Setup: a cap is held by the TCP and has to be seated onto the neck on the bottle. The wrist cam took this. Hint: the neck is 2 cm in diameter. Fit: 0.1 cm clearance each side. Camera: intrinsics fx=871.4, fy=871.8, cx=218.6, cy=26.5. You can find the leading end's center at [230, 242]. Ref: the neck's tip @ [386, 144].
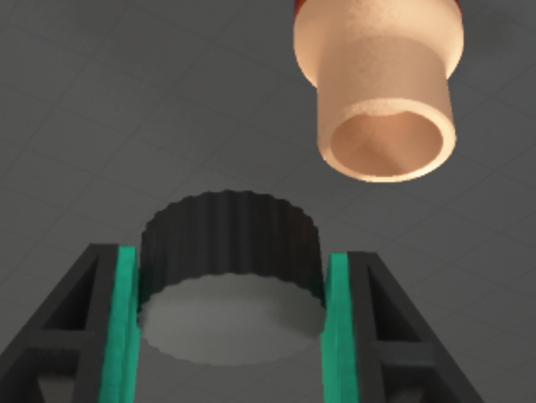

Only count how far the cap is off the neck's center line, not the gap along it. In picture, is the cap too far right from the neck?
No
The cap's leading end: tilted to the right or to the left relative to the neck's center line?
left
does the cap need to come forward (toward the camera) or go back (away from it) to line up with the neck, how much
forward, 8 mm
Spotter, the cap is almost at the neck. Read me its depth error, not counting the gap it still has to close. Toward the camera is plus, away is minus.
-8 mm
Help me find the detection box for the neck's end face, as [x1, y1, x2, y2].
[318, 100, 456, 183]
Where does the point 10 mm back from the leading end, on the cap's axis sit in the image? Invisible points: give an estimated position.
[231, 305]
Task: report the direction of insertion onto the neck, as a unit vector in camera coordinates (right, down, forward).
[0.07, -0.71, 0.70]
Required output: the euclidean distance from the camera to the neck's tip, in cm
13.2 cm
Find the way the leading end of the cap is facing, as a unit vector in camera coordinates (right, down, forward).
[-0.01, -0.70, 0.72]
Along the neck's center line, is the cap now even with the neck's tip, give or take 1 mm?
no
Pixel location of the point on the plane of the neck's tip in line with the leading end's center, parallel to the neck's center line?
[234, 172]
